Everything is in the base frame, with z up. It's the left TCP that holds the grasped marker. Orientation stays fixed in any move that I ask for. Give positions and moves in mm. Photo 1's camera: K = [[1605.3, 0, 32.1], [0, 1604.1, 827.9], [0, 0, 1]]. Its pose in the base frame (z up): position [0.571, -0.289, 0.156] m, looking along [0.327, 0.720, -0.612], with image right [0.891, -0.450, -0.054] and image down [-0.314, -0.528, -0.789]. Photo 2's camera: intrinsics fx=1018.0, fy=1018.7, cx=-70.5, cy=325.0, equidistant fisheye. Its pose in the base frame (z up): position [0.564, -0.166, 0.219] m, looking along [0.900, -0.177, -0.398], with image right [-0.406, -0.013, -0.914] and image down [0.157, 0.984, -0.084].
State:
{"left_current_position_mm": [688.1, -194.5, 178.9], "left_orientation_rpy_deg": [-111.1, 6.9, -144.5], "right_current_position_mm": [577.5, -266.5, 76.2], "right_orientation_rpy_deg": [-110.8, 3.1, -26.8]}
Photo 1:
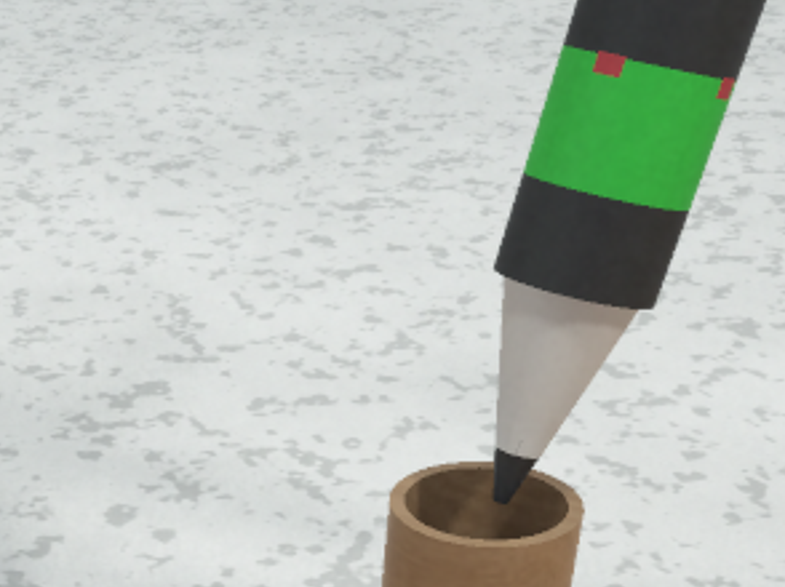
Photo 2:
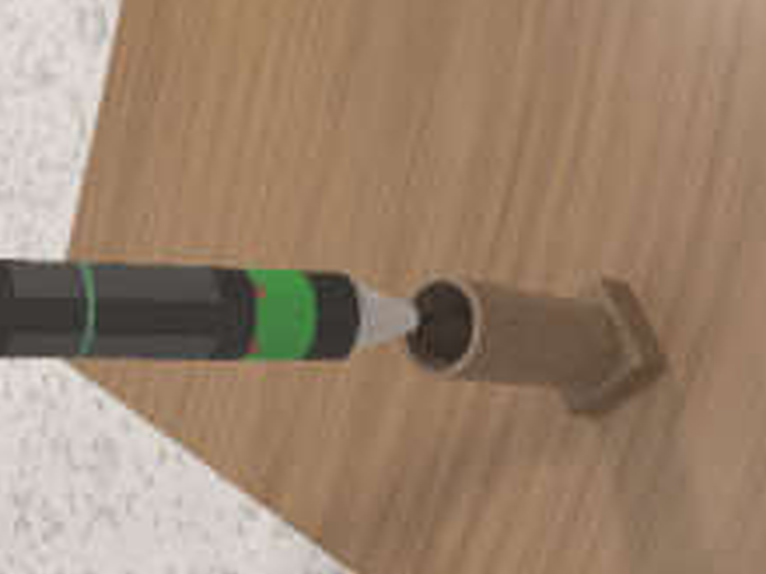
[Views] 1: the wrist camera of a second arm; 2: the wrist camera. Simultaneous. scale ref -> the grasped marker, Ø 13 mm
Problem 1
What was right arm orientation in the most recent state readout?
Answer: [-110.8, 3.1, -26.8]
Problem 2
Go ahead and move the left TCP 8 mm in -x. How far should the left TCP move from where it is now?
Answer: [-8.0, 0.0, 0.0]
